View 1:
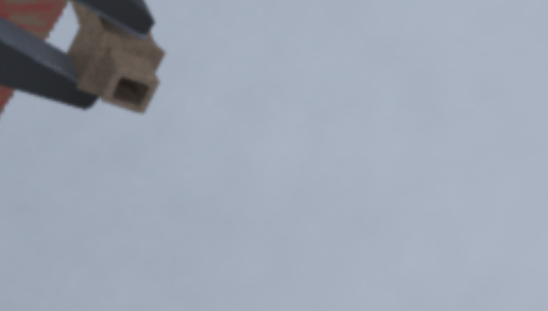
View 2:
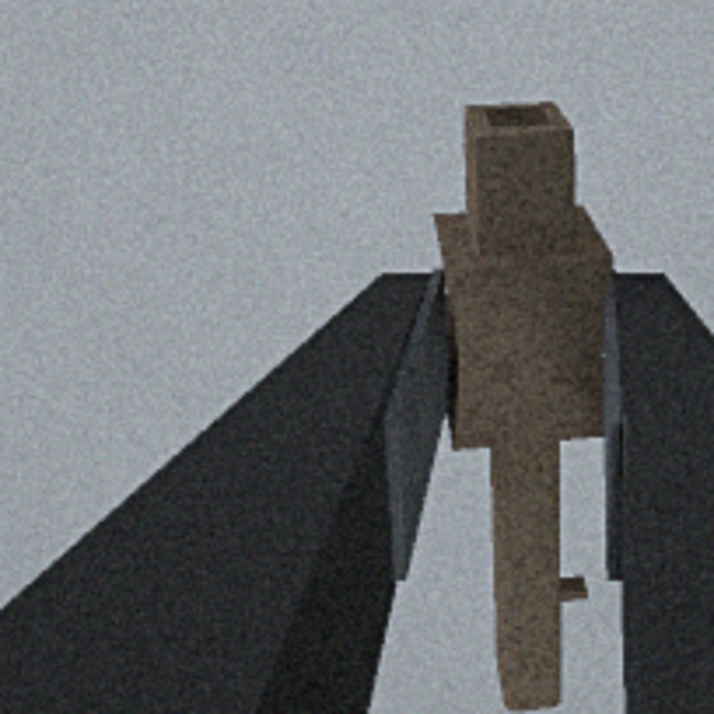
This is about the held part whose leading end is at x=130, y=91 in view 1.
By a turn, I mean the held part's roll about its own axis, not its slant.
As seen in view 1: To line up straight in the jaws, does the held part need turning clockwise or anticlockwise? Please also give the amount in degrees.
clockwise, 11°

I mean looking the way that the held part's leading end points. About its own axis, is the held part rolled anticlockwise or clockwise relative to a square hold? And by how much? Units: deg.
clockwise, 11°

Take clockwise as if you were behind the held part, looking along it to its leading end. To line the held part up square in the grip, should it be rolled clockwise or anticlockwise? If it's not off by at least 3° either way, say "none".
anticlockwise

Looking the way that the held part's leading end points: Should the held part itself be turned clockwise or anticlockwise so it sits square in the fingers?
anticlockwise
